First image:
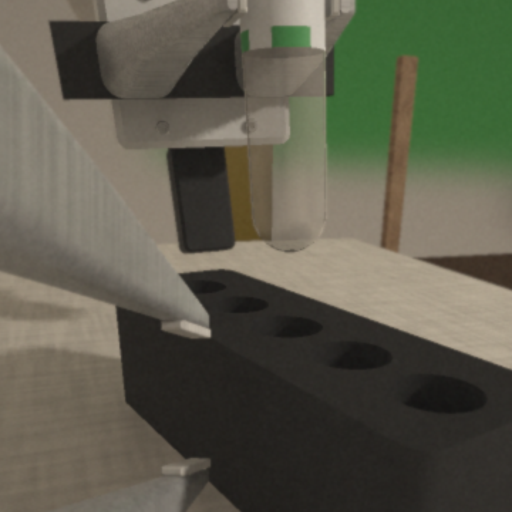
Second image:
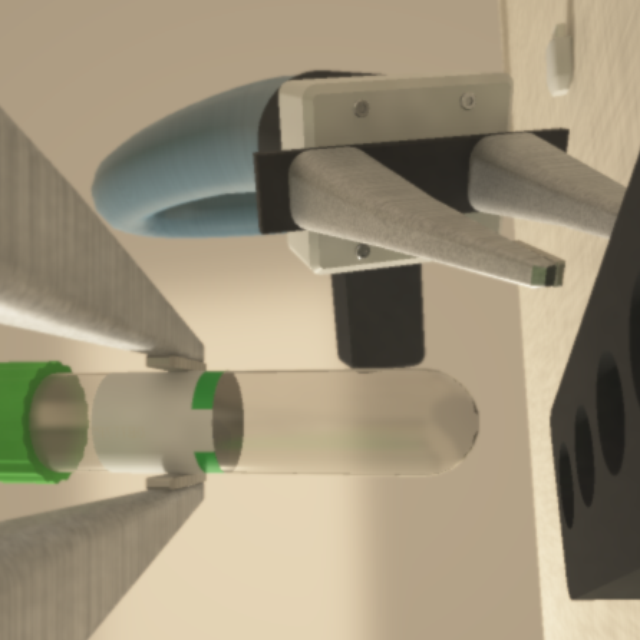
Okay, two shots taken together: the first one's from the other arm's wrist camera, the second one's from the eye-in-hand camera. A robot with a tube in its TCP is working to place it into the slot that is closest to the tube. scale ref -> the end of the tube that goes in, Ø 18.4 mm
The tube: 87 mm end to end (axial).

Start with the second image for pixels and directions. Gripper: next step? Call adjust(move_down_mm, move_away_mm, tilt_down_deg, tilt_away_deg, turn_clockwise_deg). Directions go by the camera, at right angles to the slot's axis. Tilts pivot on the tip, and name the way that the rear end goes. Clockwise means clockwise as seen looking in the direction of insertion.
adjust(-0.3, -1.8, 4, 0, 0)
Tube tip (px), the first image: (290,251)
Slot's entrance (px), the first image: (285,326)
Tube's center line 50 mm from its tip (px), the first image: (282,16)
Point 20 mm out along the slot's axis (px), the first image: (287,250)
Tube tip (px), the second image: (478,422)
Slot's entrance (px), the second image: (609,412)
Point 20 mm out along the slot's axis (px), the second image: (479,420)
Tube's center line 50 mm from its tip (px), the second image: (192,422)
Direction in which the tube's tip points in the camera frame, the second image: [0.98, 0.00, -0.19]
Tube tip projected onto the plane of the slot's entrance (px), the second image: (607,414)
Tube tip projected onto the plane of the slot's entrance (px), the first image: (288,328)
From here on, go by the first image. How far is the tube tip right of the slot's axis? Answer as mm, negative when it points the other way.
1
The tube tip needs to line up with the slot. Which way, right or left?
Left
